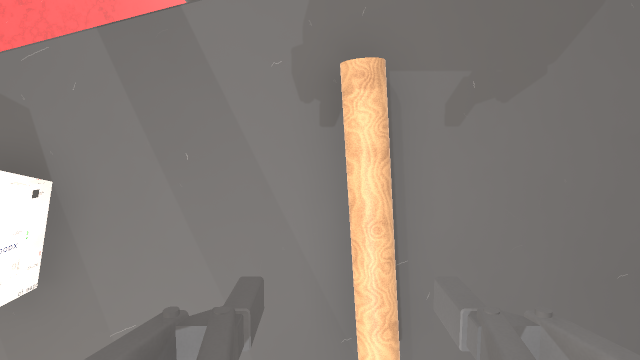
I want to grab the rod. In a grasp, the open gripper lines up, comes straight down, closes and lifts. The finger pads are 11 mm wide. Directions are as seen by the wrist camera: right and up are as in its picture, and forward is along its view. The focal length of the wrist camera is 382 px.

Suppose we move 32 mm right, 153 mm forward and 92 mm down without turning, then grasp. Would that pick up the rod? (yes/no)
yes
